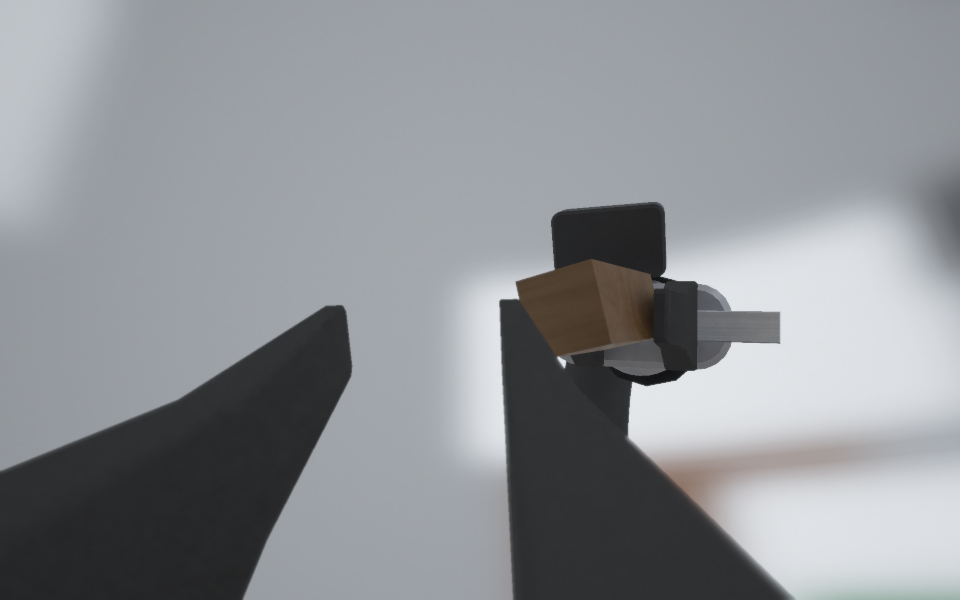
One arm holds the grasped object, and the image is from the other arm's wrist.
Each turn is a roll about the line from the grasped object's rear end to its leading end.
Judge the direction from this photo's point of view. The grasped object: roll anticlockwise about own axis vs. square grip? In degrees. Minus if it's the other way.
14
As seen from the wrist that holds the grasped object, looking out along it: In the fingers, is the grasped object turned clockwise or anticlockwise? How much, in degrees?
Clockwise, 14°
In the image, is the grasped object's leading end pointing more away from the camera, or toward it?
Toward
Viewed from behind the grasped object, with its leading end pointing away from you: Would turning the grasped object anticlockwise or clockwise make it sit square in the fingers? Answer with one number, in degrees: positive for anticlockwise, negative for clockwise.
14
